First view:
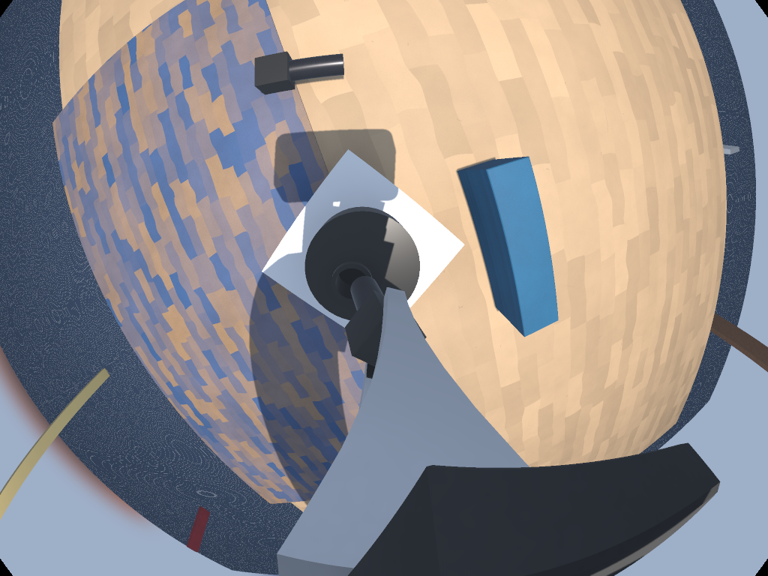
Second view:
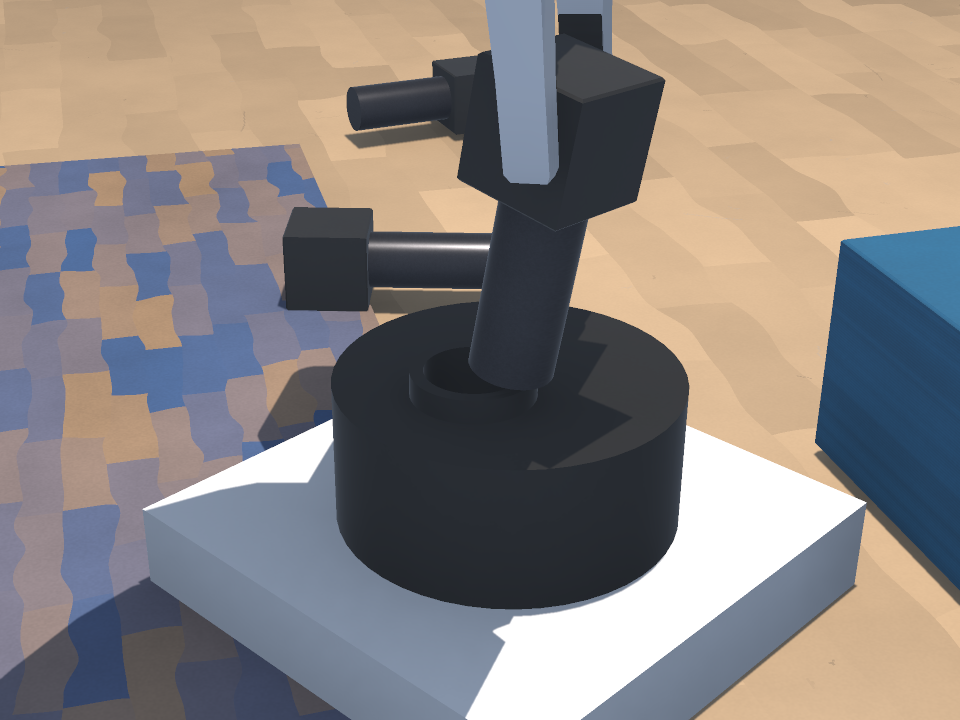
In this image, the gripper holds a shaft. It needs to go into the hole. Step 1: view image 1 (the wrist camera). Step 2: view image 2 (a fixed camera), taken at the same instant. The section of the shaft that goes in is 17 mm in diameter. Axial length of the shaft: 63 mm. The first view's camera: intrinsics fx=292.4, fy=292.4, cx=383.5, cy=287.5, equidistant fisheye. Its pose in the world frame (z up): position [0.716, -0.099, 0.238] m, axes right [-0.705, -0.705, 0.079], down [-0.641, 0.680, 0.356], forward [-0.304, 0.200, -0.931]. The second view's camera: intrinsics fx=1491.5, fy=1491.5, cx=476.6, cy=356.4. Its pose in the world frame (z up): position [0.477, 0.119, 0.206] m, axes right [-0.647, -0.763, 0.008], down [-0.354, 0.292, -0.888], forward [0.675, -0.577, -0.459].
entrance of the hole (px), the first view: (351, 283)
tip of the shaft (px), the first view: (364, 288)
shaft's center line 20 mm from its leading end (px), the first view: (370, 303)
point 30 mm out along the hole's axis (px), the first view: (350, 303)
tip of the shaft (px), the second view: (511, 366)
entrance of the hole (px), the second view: (473, 369)
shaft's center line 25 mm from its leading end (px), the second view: (534, 254)
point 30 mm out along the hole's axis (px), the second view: (474, 229)
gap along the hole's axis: 2.5 mm
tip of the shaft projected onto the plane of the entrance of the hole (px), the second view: (511, 377)
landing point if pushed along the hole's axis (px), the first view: (364, 287)

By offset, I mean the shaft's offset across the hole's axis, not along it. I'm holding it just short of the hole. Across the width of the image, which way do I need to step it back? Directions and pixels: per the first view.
To the left.

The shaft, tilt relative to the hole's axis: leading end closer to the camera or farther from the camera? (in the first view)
closer

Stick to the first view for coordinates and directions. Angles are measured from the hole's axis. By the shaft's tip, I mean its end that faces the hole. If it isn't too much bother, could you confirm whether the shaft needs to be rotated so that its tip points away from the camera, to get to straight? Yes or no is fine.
Yes

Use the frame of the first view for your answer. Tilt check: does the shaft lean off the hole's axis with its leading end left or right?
left

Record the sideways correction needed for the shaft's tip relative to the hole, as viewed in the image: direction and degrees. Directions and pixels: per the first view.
Right, 9.2°

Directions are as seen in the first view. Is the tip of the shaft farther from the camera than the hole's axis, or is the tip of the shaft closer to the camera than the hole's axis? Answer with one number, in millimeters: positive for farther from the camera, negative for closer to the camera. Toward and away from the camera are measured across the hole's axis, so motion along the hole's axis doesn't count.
2.2

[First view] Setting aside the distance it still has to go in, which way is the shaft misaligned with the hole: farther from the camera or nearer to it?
Farther

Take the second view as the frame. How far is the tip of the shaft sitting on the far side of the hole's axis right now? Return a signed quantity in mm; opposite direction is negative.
-3.0

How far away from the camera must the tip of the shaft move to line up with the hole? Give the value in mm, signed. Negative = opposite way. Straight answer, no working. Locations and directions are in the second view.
3.0
